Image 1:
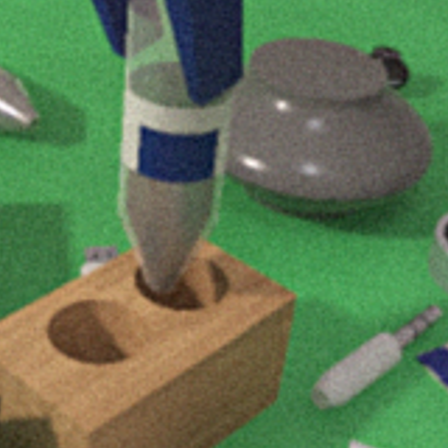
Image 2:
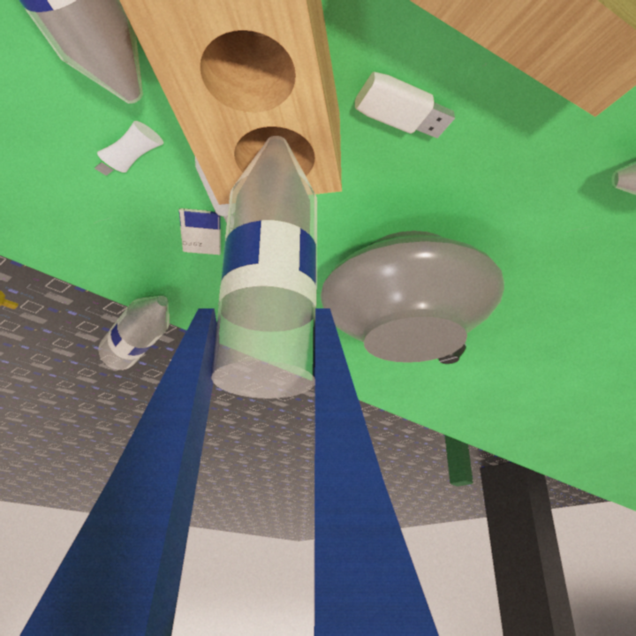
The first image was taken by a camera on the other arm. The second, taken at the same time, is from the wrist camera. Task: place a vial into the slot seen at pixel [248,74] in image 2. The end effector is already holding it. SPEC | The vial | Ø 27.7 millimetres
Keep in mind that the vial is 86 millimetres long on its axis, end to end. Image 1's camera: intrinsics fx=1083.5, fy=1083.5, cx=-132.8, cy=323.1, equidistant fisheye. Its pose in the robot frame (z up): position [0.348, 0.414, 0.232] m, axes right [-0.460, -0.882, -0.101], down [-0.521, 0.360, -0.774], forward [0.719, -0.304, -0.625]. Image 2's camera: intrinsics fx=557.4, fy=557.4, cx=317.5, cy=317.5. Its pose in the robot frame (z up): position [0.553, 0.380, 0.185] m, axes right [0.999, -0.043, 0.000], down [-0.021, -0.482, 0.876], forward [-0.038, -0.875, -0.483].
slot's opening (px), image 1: [97, 330]
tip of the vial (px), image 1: [160, 285]
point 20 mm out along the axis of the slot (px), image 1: [100, 272]
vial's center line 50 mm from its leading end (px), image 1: [175, 133]
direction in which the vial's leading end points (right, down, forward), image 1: [0.08, 0.78, 0.62]
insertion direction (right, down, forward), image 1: [0.10, 0.77, 0.62]
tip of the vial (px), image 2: [276, 143]
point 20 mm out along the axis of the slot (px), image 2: [243, 121]
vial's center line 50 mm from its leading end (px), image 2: [269, 268]
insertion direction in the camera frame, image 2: [0.00, -0.88, 0.48]
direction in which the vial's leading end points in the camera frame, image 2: [0.01, -0.89, 0.46]
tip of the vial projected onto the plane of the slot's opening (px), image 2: [276, 142]
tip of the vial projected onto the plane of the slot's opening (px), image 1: [160, 286]
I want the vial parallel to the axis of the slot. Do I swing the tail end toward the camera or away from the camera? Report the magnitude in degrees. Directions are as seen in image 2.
toward, 1.5°
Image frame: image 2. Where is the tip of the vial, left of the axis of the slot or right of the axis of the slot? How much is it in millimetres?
right, 10.4 mm
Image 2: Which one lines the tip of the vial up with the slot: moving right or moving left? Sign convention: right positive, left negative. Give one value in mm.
-10.4
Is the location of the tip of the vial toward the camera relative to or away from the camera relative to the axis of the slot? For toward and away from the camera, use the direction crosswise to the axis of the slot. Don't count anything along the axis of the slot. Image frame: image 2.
away
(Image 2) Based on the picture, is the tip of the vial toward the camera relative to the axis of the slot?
no
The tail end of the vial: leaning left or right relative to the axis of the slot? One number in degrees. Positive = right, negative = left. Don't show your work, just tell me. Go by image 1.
1.4
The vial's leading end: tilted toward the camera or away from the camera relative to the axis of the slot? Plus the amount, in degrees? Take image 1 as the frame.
toward, 0.6°
